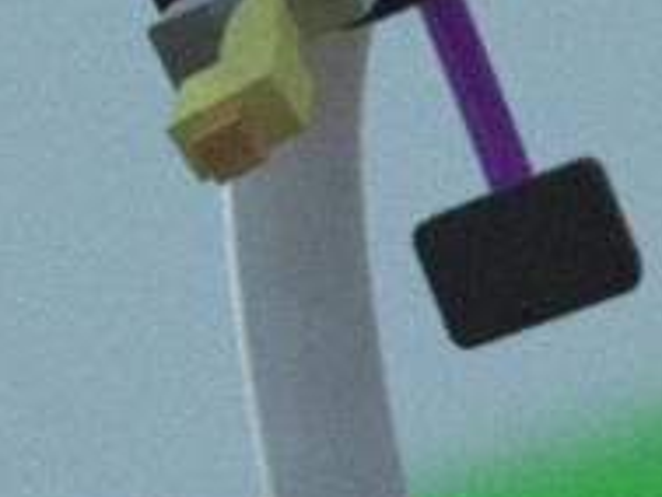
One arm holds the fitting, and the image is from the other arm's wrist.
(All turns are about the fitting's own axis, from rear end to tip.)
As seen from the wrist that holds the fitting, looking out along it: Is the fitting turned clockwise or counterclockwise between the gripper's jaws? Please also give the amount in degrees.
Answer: Clockwise, 5°
